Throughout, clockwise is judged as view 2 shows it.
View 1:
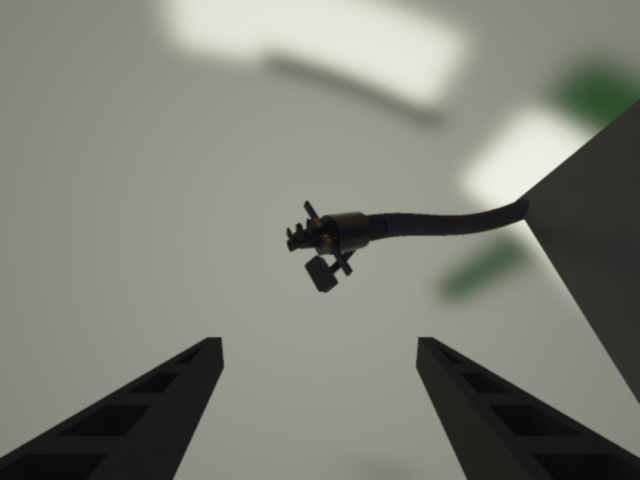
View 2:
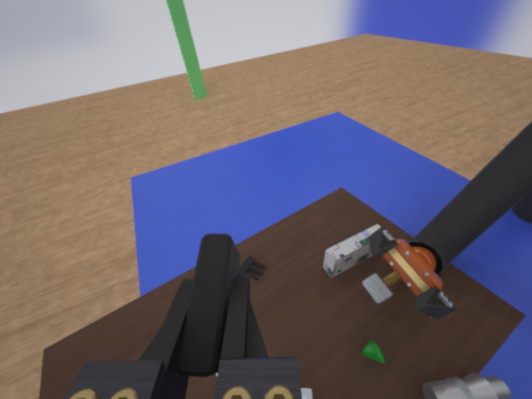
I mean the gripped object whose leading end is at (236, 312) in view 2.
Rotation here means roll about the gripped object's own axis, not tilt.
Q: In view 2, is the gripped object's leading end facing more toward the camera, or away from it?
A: away

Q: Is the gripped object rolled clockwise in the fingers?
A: yes

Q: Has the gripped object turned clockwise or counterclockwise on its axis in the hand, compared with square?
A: clockwise
